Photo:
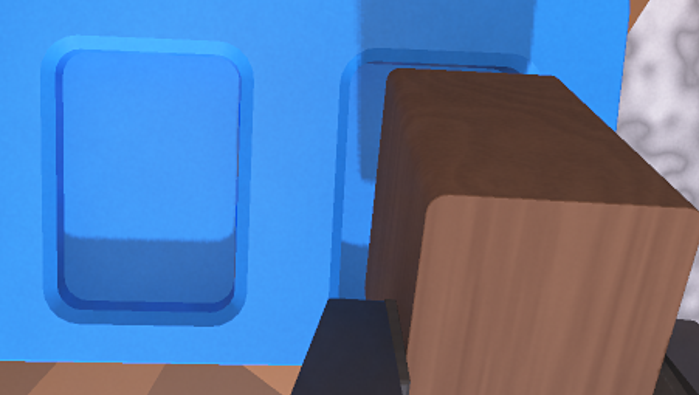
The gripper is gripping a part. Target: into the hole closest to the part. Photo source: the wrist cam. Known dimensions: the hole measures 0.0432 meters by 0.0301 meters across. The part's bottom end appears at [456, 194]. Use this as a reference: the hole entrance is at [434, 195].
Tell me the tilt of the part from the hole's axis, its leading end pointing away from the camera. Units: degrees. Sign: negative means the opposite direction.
1

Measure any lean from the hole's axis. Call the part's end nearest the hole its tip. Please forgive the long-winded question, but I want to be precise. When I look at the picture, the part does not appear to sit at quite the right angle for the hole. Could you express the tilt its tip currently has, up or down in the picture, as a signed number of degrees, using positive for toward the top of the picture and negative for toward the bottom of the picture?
+17°

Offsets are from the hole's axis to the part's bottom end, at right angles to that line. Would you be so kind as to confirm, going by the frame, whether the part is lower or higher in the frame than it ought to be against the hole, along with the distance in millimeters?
Higher, 1.3 mm

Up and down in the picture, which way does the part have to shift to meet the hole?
Down
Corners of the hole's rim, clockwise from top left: [353, 59], [534, 67], [510, 321], [339, 317]
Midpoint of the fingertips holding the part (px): [505, 320]
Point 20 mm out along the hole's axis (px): [471, 209]
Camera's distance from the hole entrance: 14.2 cm
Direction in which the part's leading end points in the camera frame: [0.06, -0.45, 0.89]
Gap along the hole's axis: 9.7 mm
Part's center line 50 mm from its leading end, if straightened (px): [607, 246]
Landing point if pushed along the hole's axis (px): [439, 188]
